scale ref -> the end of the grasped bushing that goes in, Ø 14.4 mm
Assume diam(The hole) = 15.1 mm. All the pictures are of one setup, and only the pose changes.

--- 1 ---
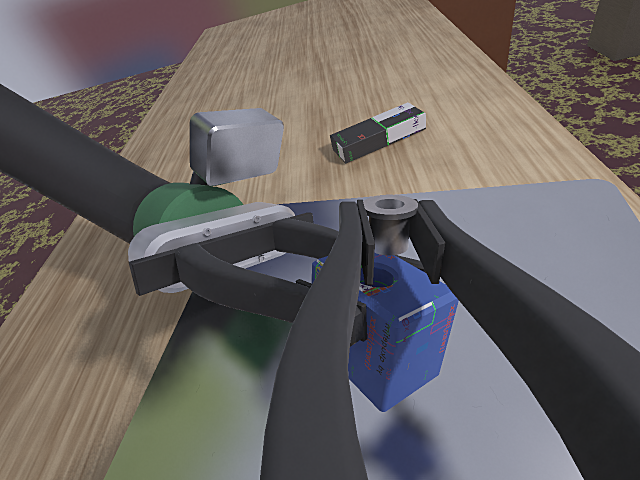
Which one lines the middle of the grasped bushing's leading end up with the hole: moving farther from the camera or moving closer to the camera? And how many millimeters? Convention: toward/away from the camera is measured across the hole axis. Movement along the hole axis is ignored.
Closer, 3.0 mm

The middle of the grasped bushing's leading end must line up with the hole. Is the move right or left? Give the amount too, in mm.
Left, 3.5 mm

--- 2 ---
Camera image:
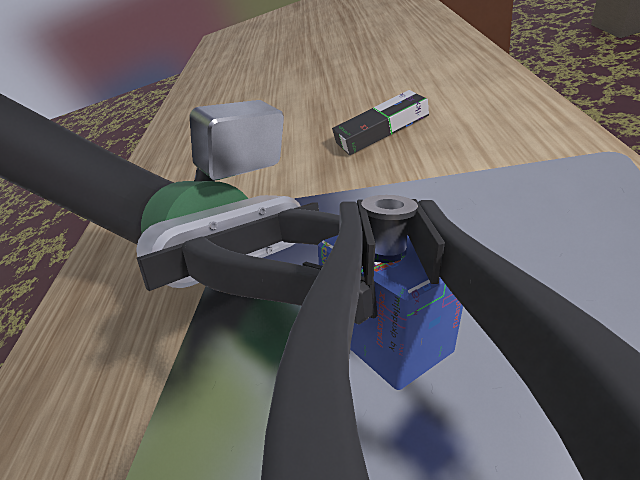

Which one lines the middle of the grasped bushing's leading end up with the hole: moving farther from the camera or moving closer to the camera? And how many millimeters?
Closer, 0.8 mm

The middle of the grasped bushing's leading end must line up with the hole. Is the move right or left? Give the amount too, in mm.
Left, 1.5 mm

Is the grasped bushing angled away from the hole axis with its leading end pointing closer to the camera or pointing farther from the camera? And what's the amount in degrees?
0°

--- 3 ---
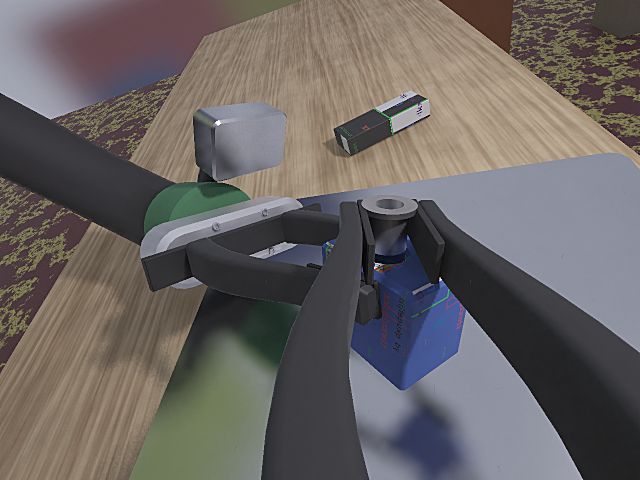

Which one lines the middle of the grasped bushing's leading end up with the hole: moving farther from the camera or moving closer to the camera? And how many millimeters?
0.0 mm

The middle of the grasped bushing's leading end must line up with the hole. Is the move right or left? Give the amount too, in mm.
0.0 mm

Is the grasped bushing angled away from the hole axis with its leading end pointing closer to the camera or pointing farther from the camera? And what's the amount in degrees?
0°

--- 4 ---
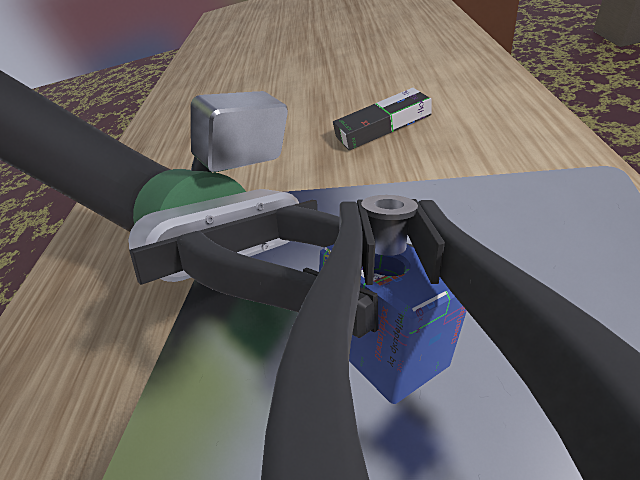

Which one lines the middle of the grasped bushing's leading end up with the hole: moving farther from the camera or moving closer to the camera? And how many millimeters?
Closer, 4.6 mm

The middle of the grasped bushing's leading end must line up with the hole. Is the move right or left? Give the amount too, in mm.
Right, 0.6 mm

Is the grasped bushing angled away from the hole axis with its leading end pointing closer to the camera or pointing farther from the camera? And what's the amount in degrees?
Closer, 1°

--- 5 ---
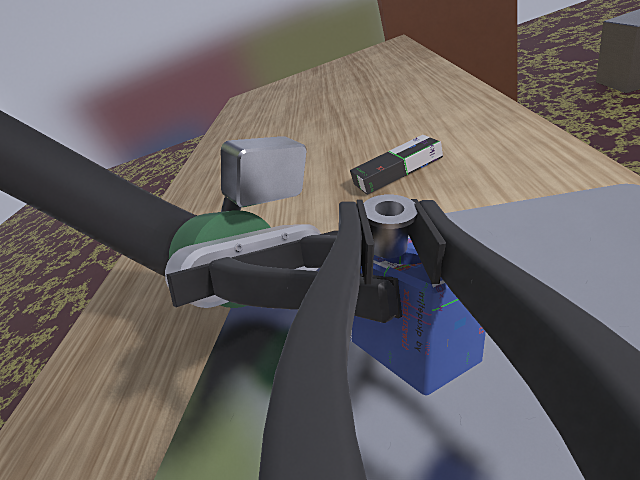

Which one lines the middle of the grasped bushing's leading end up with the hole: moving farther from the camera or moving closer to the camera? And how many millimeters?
Farther, 2.5 mm

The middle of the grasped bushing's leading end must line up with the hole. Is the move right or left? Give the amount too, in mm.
Right, 6.2 mm

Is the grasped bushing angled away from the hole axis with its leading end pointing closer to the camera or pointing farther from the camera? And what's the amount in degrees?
Farther, 18°

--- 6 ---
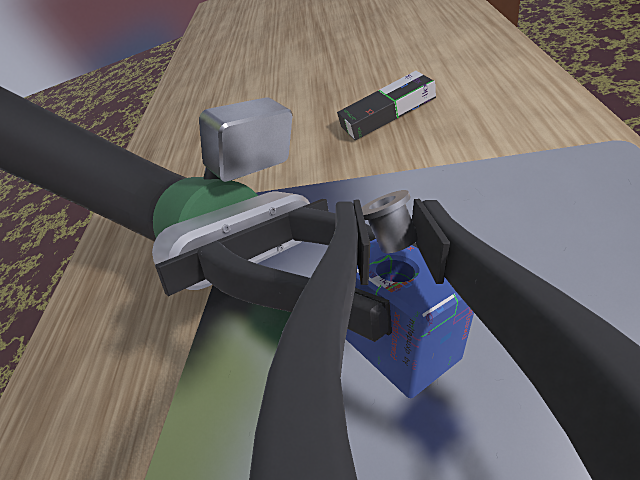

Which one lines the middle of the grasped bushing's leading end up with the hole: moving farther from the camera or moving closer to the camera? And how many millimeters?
Farther, 1.8 mm

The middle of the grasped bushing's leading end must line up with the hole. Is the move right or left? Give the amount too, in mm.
Left, 0.6 mm

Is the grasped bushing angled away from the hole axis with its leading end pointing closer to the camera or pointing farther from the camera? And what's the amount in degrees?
Closer, 9°

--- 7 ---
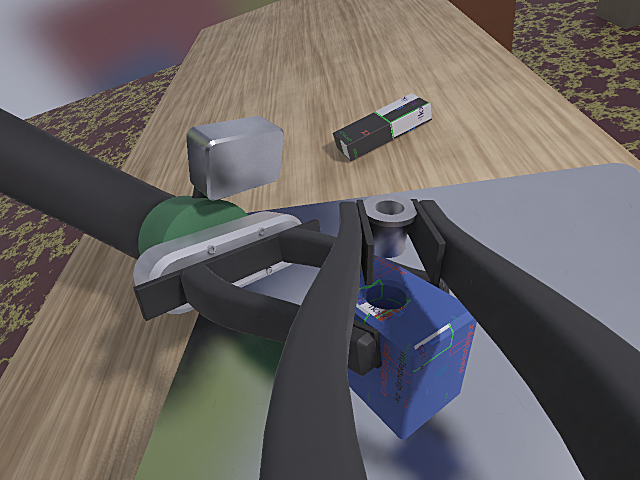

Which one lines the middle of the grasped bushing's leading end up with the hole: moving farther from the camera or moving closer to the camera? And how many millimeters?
Closer, 13.3 mm

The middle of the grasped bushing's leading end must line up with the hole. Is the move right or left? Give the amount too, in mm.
Right, 1.5 mm

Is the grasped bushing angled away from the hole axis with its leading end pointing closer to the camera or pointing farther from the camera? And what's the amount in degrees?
Farther, 7°
